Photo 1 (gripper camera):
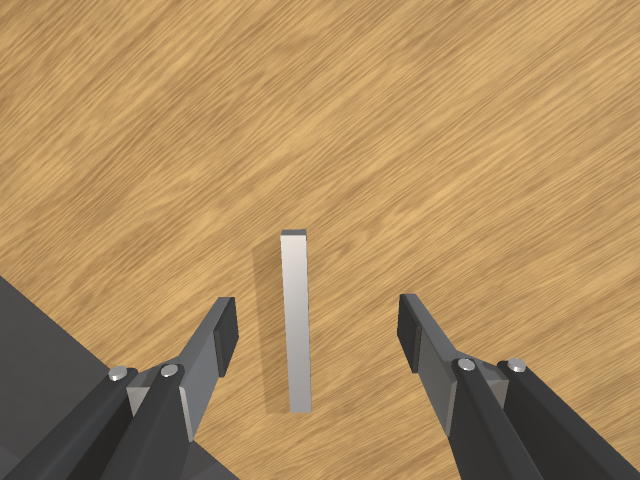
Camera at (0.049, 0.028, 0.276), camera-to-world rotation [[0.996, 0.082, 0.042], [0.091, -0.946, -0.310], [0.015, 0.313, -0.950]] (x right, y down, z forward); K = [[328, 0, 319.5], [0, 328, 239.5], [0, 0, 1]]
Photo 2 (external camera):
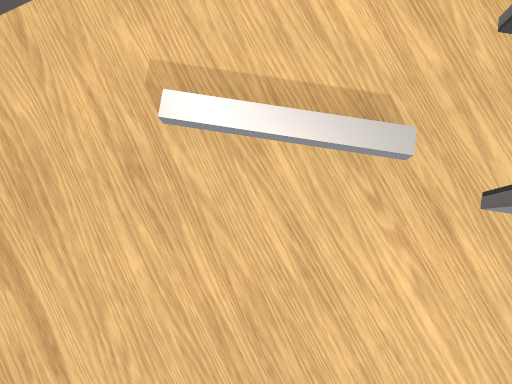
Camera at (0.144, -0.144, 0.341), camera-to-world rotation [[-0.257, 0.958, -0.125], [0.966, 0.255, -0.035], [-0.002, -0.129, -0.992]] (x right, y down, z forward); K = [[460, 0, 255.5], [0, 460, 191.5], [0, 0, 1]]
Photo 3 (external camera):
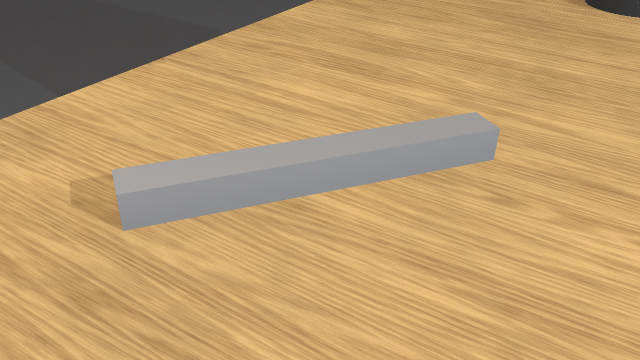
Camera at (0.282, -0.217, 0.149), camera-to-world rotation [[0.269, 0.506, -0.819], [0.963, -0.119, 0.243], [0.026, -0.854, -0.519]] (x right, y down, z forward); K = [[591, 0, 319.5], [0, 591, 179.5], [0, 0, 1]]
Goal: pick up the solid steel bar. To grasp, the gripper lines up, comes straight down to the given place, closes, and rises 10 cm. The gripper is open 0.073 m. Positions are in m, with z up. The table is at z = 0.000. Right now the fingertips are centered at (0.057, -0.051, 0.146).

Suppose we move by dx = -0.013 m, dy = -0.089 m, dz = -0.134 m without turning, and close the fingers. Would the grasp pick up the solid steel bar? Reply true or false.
true
